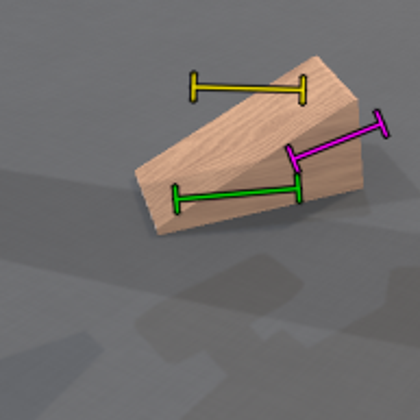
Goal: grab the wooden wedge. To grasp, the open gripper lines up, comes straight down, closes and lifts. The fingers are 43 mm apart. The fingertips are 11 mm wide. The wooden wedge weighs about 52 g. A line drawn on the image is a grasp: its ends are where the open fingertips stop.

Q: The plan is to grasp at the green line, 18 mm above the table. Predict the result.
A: The fingers miss it, and close on air.
